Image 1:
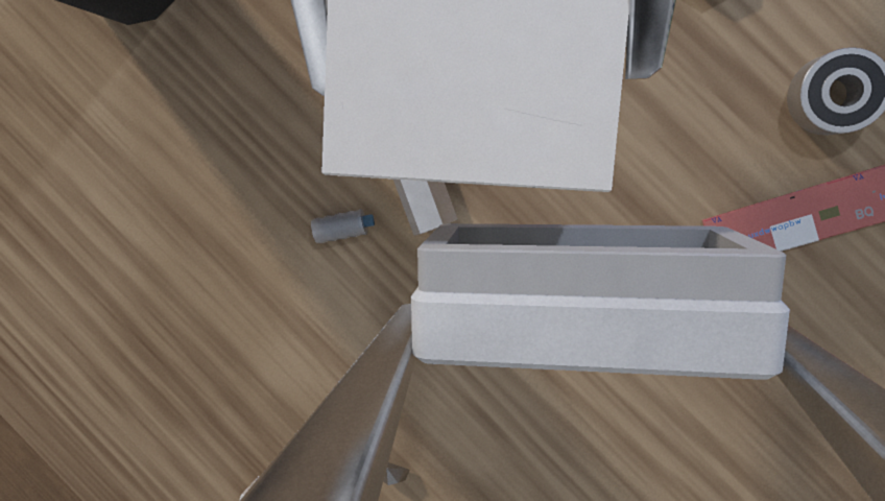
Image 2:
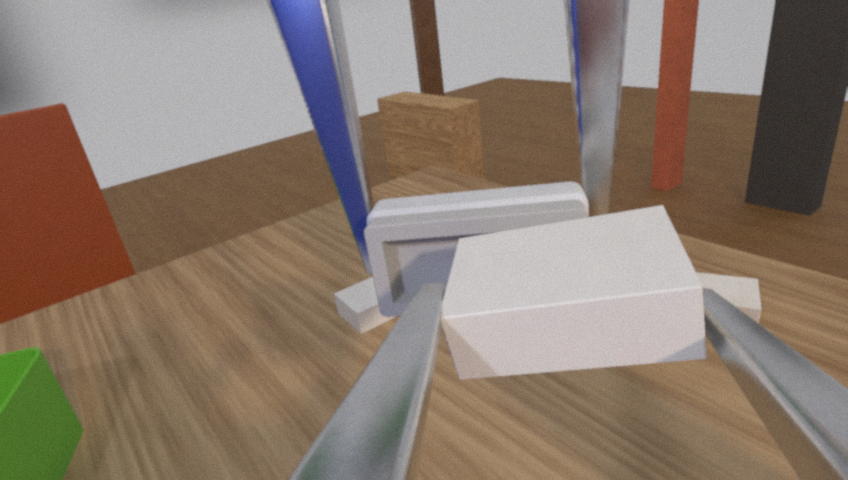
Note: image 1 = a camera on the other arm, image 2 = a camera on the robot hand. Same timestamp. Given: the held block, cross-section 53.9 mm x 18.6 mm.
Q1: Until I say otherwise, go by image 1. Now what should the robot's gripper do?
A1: Tilt the held block's rear end 3° left and 5° towards the camera, pivoting on its leading end. Twist it 7° clockwise, as seen from its rear end. Shift the held block 25.0 mm right and 8.9 mm away from the camera. Then slide it straight in.
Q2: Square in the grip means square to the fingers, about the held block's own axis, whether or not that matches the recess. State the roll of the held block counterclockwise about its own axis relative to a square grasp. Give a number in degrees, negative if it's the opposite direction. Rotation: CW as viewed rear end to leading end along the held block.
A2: 13
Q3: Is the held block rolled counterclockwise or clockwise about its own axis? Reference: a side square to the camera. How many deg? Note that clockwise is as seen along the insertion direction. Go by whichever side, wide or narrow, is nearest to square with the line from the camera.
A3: Counterclockwise, 1°
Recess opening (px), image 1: [585, 236]
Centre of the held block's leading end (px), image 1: [465, 183]
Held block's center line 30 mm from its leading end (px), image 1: [475, 29]
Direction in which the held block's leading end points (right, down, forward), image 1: [-0.06, 0.99, 0.12]
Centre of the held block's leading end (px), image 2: [561, 251]
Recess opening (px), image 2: [476, 266]
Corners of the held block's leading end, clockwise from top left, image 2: [459, 237], [662, 204], [668, 265], [474, 291]
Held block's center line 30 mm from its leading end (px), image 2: [566, 316]
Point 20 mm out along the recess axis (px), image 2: [473, 298]
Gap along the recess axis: 12.1 mm
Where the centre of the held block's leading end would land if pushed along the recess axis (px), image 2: [557, 234]
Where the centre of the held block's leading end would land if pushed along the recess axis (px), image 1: [465, 242]
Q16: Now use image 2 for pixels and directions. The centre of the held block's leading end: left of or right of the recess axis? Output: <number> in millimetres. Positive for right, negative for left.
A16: 24.8
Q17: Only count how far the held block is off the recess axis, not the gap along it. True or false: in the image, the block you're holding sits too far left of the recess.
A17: False
